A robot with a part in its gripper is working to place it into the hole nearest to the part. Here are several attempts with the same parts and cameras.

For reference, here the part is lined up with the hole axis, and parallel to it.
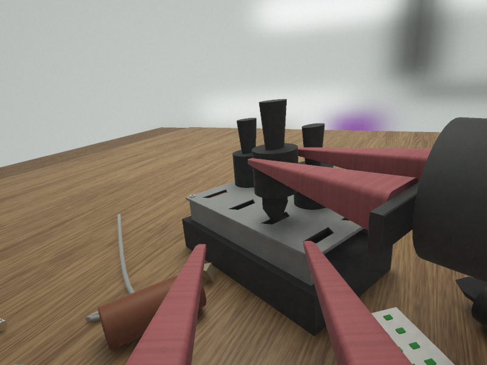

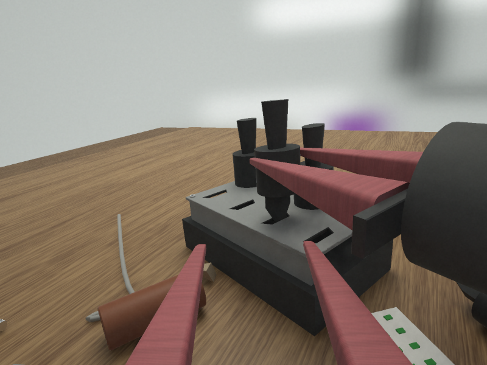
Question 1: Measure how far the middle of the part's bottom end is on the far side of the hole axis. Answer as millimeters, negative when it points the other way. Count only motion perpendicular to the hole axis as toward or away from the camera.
-1
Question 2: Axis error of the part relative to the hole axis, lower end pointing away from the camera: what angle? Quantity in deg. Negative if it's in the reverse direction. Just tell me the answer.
-3.0
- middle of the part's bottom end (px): (280, 218)
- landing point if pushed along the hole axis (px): (280, 219)

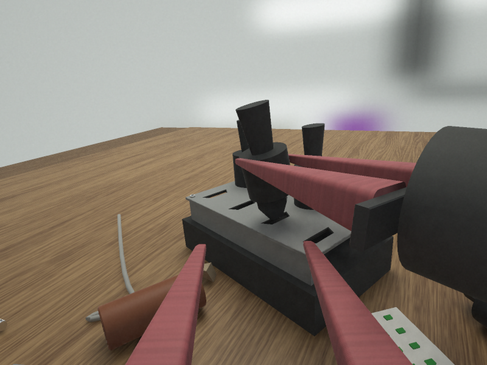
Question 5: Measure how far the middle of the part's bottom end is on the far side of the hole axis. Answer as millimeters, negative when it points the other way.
0
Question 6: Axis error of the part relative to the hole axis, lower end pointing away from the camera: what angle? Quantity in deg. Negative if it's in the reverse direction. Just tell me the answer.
+6.8
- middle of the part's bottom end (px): (277, 217)
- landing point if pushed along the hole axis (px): (277, 218)

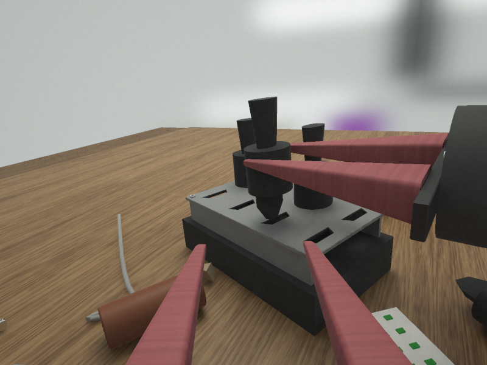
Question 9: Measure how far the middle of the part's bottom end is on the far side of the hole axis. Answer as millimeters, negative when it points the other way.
-2
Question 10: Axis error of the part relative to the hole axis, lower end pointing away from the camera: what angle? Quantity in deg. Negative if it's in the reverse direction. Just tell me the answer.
-0.2
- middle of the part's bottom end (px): (272, 216)
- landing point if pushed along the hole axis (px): (273, 219)

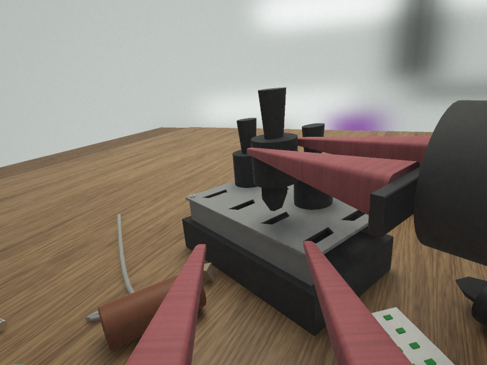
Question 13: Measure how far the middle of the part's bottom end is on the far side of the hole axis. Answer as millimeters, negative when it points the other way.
0
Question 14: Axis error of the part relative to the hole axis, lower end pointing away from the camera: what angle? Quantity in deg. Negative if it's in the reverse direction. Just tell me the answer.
+0.4
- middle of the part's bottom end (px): (277, 208)
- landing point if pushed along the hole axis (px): (277, 218)

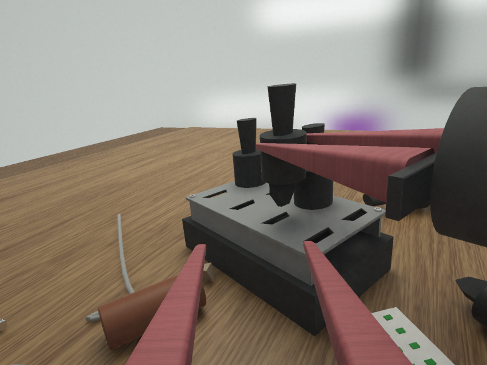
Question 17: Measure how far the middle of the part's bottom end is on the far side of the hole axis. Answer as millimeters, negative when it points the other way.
+4
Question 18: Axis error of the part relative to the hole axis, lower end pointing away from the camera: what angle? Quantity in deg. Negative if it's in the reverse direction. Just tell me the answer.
+2.1
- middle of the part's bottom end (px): (284, 204)
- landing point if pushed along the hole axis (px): (284, 216)

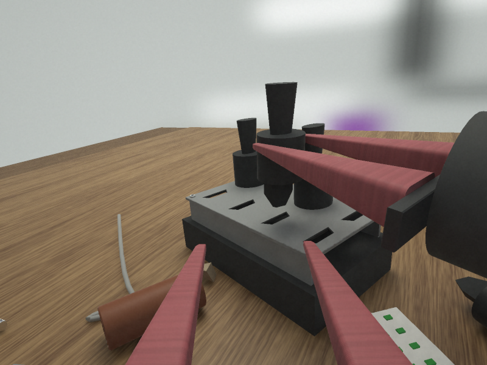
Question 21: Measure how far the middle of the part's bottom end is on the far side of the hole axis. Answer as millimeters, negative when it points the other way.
-2
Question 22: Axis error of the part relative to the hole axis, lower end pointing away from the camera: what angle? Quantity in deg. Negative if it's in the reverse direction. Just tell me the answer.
+1.8
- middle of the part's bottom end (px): (280, 205)
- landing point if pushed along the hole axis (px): (280, 219)
